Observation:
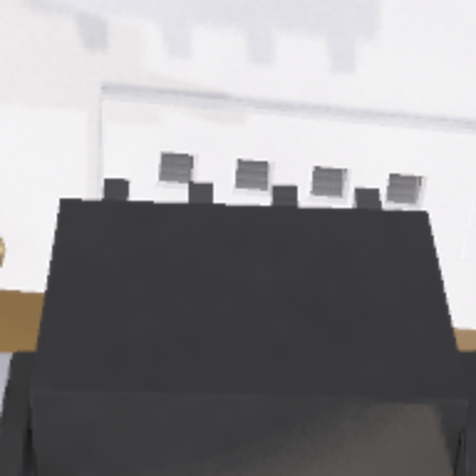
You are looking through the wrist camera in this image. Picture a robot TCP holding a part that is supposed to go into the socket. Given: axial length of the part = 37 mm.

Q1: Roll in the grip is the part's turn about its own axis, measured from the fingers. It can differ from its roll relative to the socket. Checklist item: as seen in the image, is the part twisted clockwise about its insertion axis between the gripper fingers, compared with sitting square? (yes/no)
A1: Yes
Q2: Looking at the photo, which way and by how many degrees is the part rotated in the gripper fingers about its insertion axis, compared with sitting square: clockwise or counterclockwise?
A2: clockwise, 4°
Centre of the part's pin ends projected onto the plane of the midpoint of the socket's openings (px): (245, 140)
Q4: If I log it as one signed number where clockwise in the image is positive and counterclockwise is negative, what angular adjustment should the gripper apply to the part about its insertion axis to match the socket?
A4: 2°
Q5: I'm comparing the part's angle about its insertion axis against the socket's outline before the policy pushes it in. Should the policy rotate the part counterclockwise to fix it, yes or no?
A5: No.
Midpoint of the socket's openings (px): (290, 180)
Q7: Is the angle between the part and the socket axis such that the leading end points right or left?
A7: Left
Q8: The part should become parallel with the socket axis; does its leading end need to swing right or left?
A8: Right
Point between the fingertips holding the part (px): (248, 372)
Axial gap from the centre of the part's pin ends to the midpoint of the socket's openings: 10.6 mm
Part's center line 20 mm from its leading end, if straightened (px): (236, 314)
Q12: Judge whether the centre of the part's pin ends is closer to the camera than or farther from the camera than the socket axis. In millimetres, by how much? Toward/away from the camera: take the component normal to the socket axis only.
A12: 4.6 mm closer
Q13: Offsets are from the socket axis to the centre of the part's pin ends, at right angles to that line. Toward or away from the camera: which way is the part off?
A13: Toward the camera
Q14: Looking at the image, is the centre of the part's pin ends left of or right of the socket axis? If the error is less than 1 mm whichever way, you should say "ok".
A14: Left
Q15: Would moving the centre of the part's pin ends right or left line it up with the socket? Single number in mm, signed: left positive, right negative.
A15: -4.8
